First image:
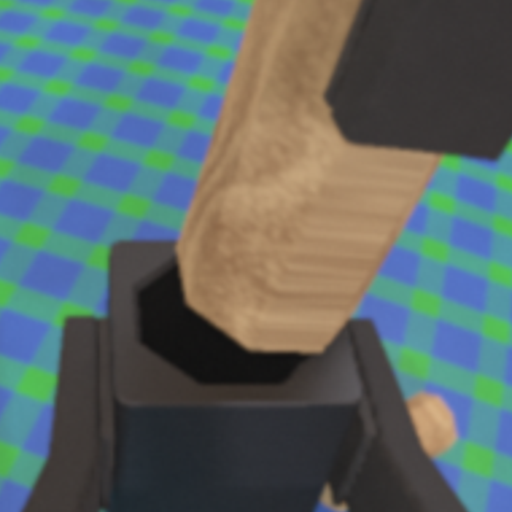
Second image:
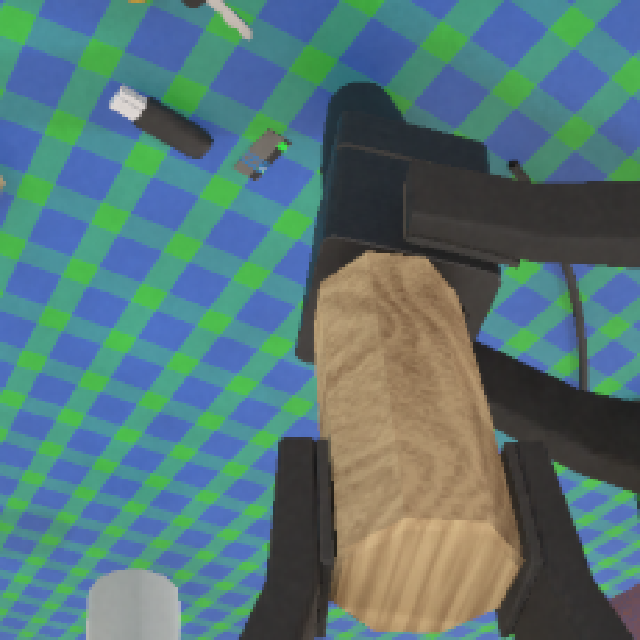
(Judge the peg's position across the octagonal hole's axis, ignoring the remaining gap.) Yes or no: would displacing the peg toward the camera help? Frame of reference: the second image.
No

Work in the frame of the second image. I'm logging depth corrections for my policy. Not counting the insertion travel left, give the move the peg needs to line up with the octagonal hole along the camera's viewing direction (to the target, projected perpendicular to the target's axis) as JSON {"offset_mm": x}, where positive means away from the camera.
{"offset_mm": 7}

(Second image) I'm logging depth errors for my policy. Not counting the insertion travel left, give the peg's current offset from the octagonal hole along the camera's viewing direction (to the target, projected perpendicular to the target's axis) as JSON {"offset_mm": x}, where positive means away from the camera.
{"offset_mm": -7}

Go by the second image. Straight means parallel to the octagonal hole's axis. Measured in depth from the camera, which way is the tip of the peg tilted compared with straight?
Away from the camera

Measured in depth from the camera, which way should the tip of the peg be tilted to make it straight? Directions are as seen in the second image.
Toward the camera

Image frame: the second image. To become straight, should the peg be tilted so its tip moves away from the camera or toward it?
It should be tilted so its tip moves toward the camera.

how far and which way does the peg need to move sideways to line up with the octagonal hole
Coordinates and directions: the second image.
2 mm right

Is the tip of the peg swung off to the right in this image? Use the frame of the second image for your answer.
No.

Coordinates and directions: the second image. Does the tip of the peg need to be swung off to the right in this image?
Yes.
